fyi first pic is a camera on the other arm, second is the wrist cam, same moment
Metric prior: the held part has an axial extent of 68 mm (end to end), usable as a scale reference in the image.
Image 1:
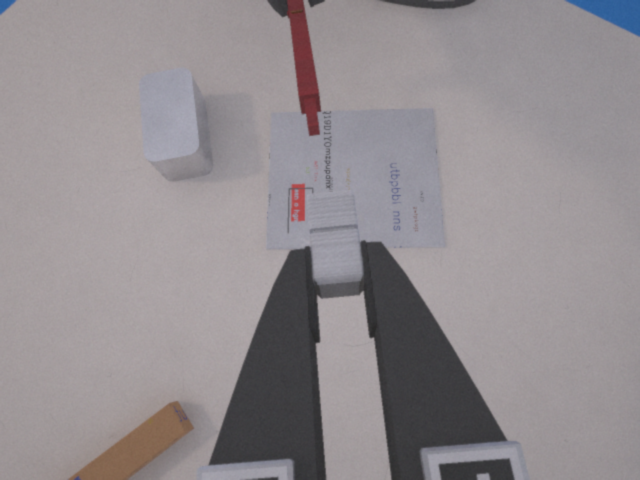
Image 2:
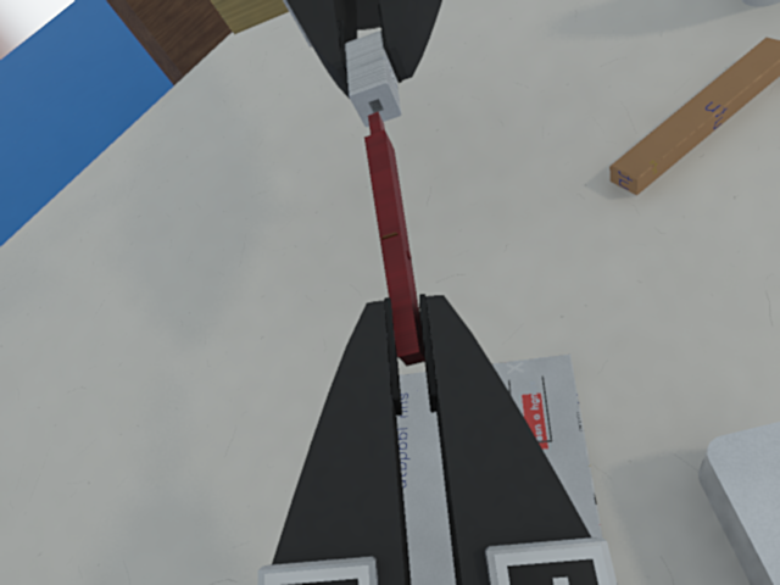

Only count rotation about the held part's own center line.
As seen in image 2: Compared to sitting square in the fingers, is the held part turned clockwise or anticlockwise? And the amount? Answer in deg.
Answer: 15° anticlockwise
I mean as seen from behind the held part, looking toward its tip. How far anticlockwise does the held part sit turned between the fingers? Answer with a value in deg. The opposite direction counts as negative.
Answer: 15
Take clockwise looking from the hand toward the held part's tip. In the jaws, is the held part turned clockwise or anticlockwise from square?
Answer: Anticlockwise
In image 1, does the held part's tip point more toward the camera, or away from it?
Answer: Toward
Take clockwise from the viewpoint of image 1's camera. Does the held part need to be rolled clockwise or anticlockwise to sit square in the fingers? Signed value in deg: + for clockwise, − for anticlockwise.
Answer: -15
